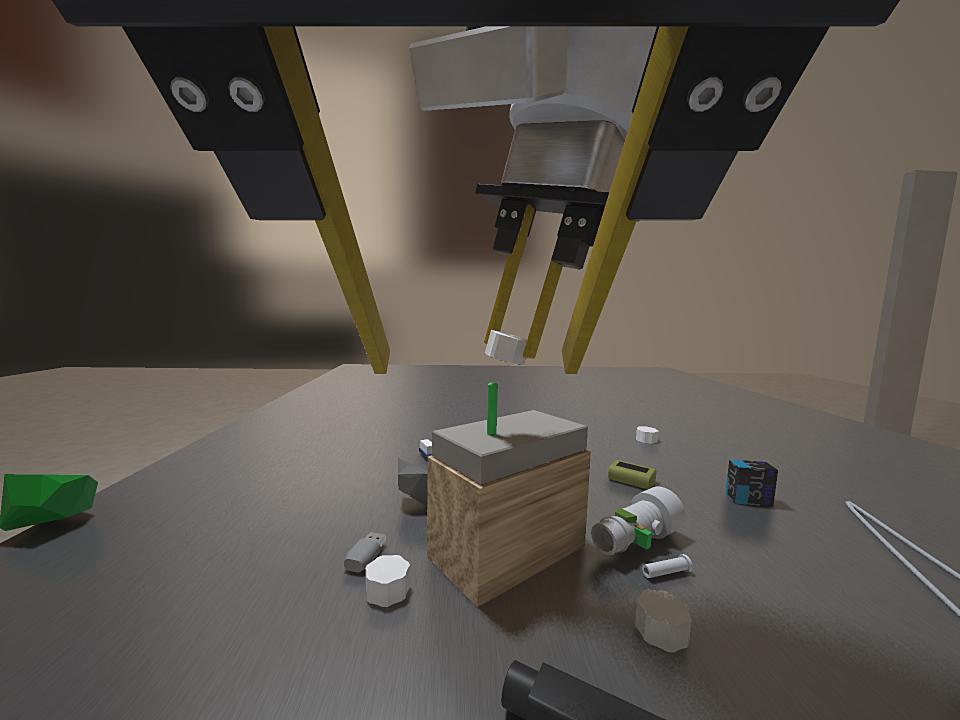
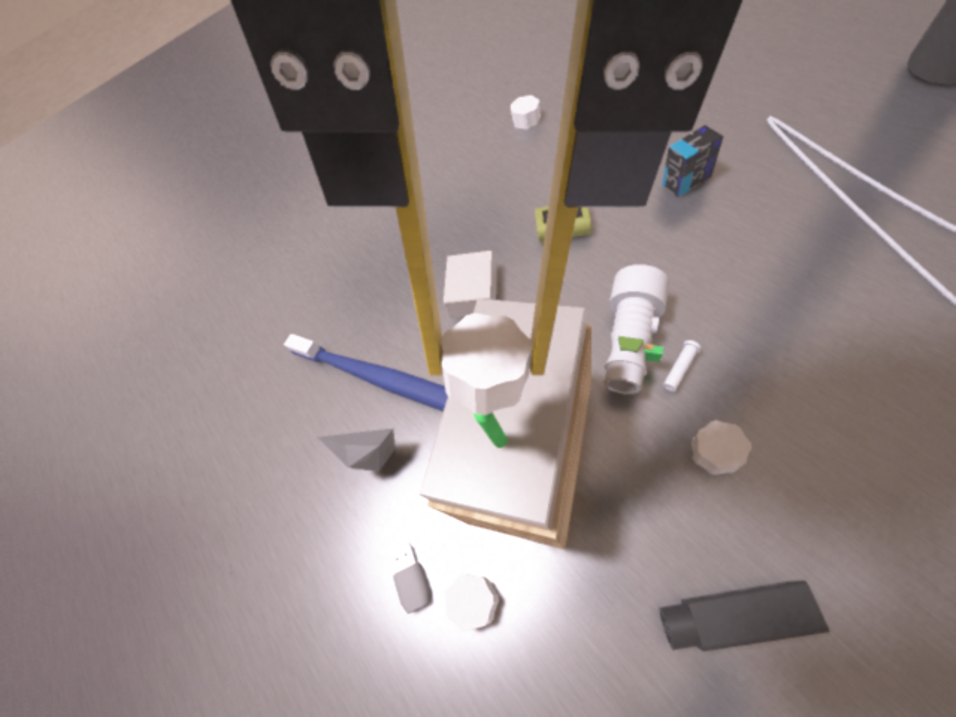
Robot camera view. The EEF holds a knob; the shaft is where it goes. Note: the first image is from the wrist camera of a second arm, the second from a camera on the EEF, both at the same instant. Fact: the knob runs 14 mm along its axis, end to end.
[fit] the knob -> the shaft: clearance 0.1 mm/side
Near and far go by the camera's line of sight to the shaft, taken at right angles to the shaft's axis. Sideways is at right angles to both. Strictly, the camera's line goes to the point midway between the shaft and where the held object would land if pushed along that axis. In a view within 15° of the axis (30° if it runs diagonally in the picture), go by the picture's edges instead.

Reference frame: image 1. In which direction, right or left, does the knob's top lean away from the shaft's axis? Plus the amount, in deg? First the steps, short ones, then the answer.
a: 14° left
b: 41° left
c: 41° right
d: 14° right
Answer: Lower end at (504, 359)
10 mm back along its center line: (509, 343)
If it were straight, that would be at (505, 342)
The difference has a component of 4.2 px right
At about 1.68 px/mm, that's 4.2 / 1.68 = 2.5 mm
Its top leans asin(2.5 / 10) = 14° that way, so its lower end points left
Answer: d
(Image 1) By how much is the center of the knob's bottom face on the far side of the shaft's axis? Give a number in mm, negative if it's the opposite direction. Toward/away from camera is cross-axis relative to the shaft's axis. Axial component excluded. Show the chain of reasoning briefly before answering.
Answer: Image 1: lower end at (504, 359), shaft at (492, 383)
Image 2: lower end at (485, 377), shaft at (482, 412)
Let g be the gap along the axis, d the offset away from image 1's camera, and s the offset to the right in image 1
s ≈ 6.7 mm
In image 1 it looks 14.8 mm out along the axis: 0.98 g + 0.19 d = 14.8
In image 2 it looks 8.1 mm out along the axis: 0.41 g + 0.91 d + 0.06 s = 8.1
Solving: g = 14.8 mm, d = 1.8 mm
Answer: 1.8
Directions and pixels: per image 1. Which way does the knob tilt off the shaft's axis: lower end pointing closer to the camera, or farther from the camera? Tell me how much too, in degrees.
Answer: 1° farther
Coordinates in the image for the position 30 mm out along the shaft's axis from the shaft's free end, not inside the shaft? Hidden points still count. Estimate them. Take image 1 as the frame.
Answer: (494, 333)
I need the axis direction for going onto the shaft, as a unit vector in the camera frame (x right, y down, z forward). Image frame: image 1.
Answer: [-0.02, 0.99, 0.14]
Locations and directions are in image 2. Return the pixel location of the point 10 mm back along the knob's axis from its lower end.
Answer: (485, 357)
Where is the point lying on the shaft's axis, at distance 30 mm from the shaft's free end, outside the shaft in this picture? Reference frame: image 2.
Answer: (456, 372)
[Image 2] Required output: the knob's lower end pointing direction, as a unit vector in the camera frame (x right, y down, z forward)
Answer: [0.00, 0.57, 0.82]
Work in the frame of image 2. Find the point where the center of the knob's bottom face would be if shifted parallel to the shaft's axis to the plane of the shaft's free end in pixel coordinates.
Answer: (495, 396)
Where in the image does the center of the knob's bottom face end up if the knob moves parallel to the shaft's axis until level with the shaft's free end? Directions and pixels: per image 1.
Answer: (503, 383)
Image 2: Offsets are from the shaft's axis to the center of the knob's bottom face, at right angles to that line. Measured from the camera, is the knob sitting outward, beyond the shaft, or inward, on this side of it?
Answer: Outward
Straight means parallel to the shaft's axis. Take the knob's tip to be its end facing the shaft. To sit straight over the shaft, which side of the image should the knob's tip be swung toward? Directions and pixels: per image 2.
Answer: Right
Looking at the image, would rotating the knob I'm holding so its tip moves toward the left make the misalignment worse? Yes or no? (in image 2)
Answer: Yes
